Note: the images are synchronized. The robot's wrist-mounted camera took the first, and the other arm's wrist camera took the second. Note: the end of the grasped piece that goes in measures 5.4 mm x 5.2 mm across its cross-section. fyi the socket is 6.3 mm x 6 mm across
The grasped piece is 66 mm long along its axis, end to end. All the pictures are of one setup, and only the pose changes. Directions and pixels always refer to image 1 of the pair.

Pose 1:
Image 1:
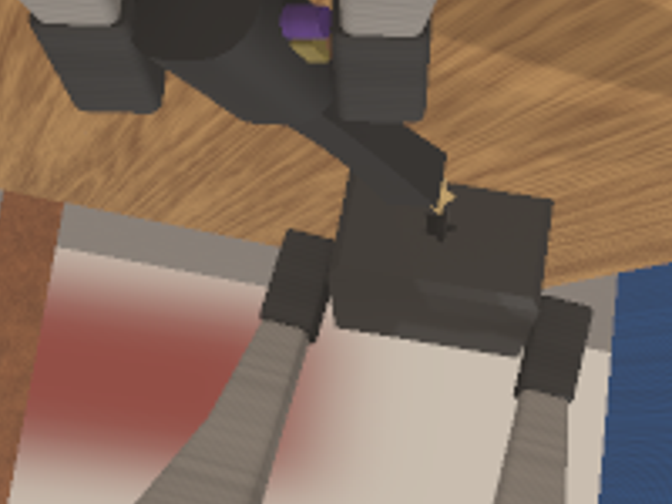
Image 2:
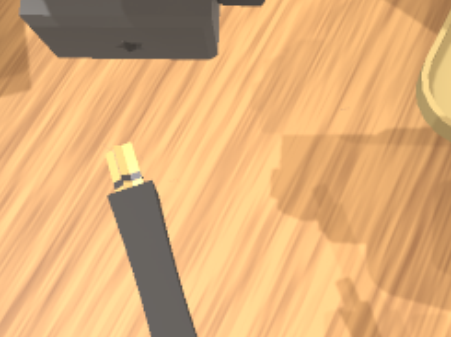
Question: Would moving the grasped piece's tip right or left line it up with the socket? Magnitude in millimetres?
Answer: Right, 0.6 mm
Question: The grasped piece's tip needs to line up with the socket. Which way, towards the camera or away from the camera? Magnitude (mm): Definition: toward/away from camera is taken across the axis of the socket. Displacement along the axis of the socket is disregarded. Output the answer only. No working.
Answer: Away, 4.0 mm
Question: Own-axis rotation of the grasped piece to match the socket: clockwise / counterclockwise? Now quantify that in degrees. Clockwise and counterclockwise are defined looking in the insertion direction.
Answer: Counterclockwise, 2°
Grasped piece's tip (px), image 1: (438, 196)
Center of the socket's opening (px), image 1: (438, 225)
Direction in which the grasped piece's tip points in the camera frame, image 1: [0.35, 0.22, 0.91]

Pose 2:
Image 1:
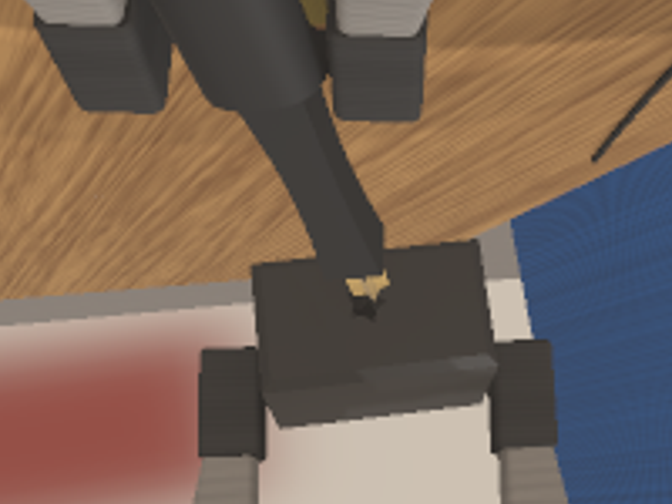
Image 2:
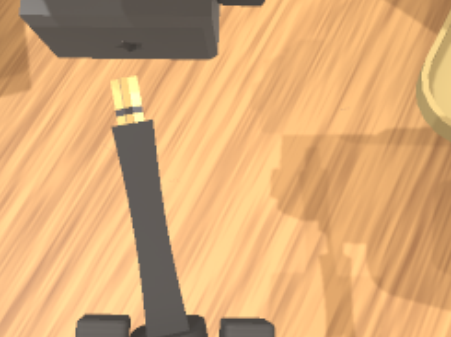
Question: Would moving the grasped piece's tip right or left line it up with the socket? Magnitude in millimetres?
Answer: Left, 0.8 mm
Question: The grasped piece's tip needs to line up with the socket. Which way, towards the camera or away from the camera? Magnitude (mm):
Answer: Towards, 0.8 mm
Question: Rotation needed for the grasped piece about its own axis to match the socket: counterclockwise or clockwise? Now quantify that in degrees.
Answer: Counterclockwise, 9°
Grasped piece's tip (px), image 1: (370, 285)
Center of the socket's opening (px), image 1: (365, 303)
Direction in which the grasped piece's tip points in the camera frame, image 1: [0.19, 0.50, 0.84]

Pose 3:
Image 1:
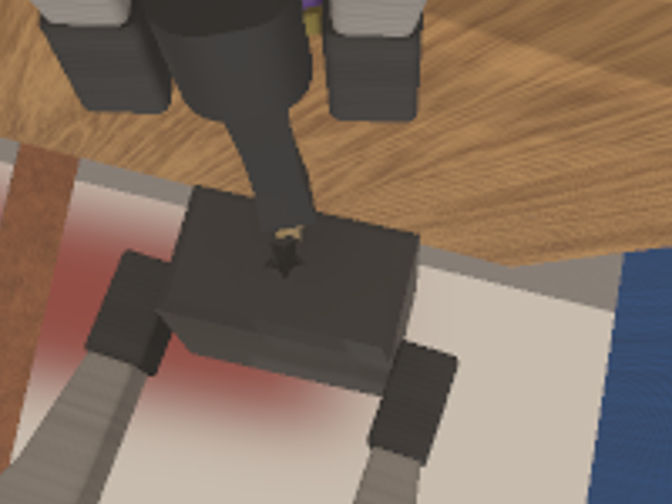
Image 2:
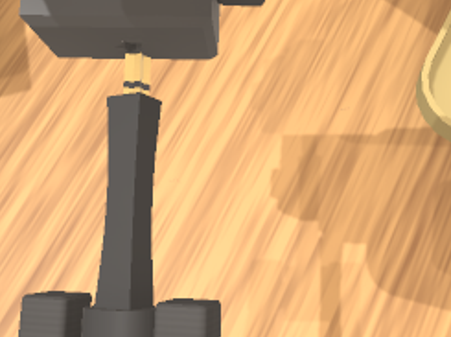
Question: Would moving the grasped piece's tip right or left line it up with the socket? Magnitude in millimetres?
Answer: Left, 2.5 mm
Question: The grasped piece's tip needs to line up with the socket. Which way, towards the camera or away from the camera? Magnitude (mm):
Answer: Towards, 4.5 mm
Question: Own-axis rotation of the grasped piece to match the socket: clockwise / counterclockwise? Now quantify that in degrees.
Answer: Clockwise, 24°
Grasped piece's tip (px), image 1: (291, 225)
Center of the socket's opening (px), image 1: (284, 258)
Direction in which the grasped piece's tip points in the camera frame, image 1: [-0.01, 0.31, 0.95]

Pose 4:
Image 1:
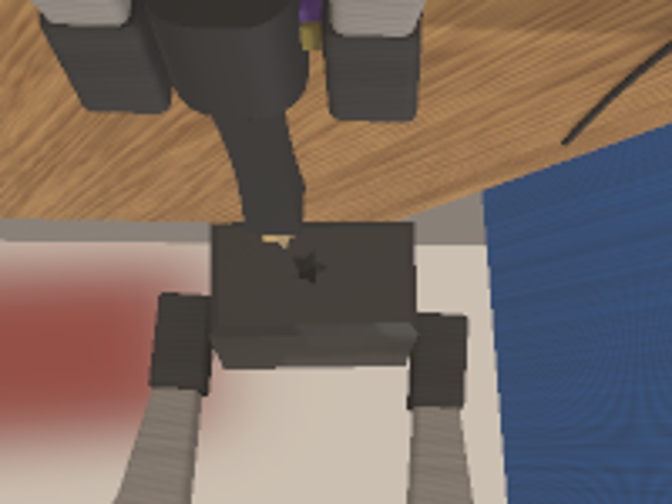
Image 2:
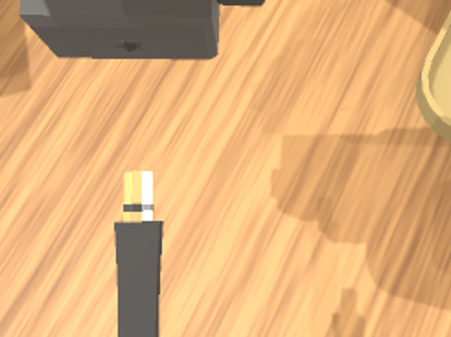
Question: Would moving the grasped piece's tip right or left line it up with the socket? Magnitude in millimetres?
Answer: Right, 3.8 mm
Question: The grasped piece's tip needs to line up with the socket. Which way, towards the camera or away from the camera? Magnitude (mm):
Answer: Away, 1.2 mm
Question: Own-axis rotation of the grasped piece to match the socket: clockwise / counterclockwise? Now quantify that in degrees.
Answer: Counterclockwise, 4°
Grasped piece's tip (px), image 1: (281, 232)
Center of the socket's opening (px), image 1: (307, 267)
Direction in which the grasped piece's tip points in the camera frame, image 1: [-0.03, 0.34, 0.94]

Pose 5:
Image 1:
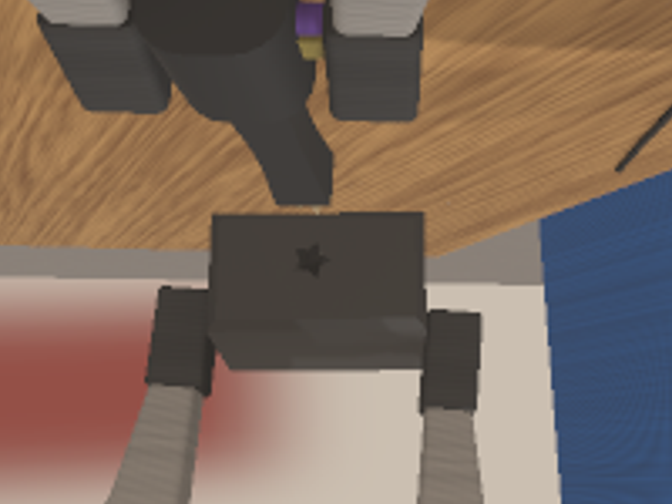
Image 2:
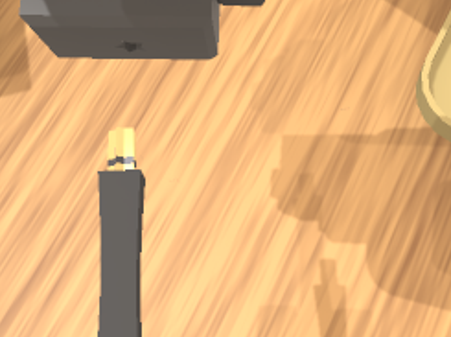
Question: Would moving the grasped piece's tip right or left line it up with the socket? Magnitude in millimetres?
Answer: Left, 2.1 mm
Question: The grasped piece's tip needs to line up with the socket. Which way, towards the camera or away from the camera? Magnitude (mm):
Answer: Towards, 4.2 mm
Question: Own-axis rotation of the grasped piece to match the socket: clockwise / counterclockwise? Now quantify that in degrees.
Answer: Counterclockwise, 3°
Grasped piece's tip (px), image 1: (313, 197)
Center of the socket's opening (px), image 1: (310, 259)
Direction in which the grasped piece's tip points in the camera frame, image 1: [0.05, 0.23, 0.97]

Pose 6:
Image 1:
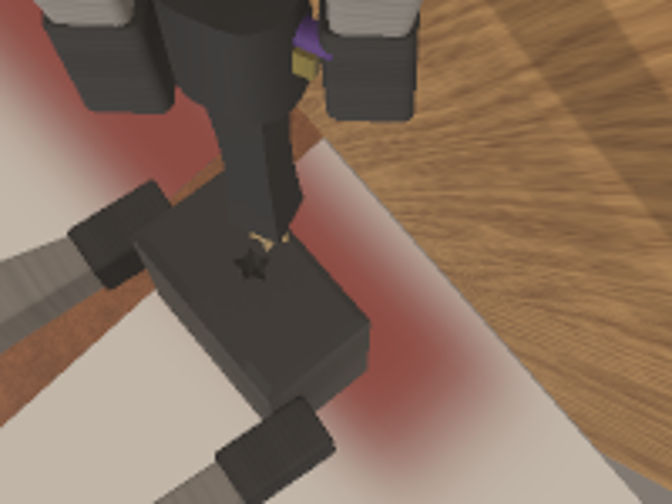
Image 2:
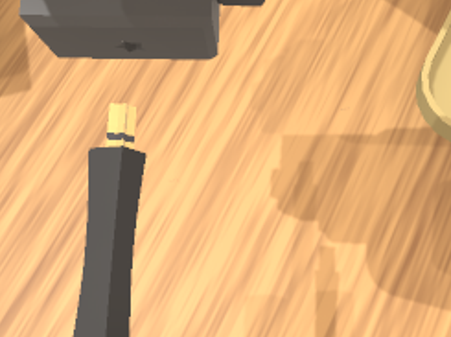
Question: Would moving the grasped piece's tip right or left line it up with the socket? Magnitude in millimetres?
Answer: Left, 3.5 mm
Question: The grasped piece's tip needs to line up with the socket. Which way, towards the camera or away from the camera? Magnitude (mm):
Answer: 0.0 mm
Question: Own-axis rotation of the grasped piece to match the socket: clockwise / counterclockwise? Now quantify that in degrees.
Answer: Clockwise, 25°
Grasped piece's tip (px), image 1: (269, 234)
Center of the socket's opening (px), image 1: (252, 265)
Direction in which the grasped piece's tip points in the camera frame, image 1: [-0.07, 0.34, 0.94]
